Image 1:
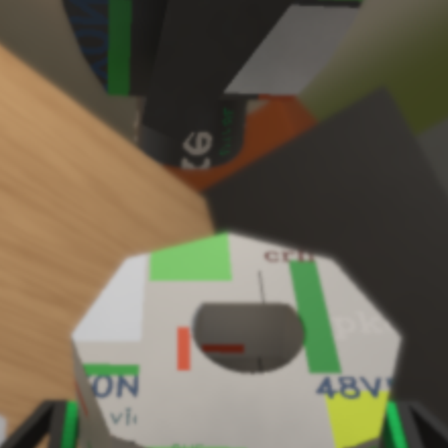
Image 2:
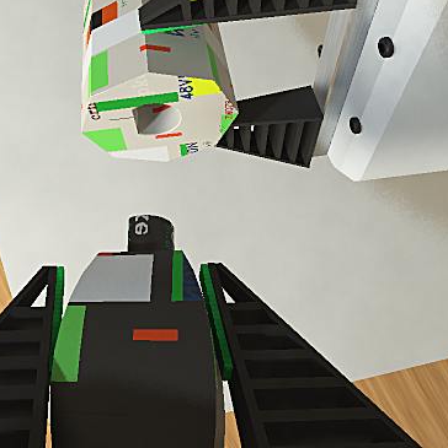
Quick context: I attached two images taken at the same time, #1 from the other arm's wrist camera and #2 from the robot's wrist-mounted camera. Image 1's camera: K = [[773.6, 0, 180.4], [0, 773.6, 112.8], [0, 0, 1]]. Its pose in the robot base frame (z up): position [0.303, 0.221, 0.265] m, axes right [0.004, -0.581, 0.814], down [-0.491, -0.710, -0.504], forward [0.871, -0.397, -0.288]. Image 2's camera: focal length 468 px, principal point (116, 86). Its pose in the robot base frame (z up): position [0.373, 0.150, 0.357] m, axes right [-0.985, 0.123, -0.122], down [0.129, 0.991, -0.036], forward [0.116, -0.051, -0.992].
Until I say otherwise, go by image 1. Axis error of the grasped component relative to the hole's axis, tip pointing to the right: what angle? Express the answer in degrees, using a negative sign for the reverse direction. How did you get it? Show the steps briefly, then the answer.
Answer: Tip at (189, 144)
10 mm back along its center line: (194, 68)
If it were straight, that would be at (190, 71)
The difference has a component of 3.3 px to the right
At about 8.51 px/mm, that's 3.3 / 8.51 = 0.4 mm
Its rear end leans asin(0.4 / 10) = 2° that way, so its tip points to the left
Answer: -2
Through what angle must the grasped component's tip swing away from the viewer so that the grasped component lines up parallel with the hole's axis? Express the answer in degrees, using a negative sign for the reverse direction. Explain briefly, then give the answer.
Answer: Tip at (189, 144)
10 mm back along its center line: (194, 68)
If it were straight, that would be at (190, 71)
The difference has a component of 3.0 px away from the viewer
At about 3.79 px/mm, that's 3.0 / 3.79 = 0.8 mm
Its rear end leans asin(0.8 / 10) = 5° that way, so its tip points toward the viewer
Answer: 5
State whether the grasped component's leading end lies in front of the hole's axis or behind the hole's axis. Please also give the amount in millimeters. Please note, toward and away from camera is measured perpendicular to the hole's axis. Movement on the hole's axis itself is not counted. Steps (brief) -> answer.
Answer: Image 1: tip at (189, 144), hole at (247, 328)
Image 2: tip at (147, 225), hole at (153, 120)
Let g be the gap along the axis, d the offset away from image 1's camera, and s the offset to the right in image 1
s ≈ -8.6 mm
In image 1 it looks 21.1 mm out along the axis: 0.71 g + 0.7 d + 0.04 s = 21.1
In image 2 it looks -3.8 mm across the axis (right is positive): -1.0 d + 0.01 s = -3.8
Solving: g = 26.5 mm, d = 3.7 mm
Answer: behind, 3.7 mm
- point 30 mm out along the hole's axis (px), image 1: (261, 139)
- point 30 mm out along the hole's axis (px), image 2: (162, 224)
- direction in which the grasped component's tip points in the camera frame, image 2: [0.06, -0.76, 0.65]
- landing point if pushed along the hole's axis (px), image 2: (141, 138)
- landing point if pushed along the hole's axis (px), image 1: (186, 305)
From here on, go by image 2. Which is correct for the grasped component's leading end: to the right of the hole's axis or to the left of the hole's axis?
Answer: left
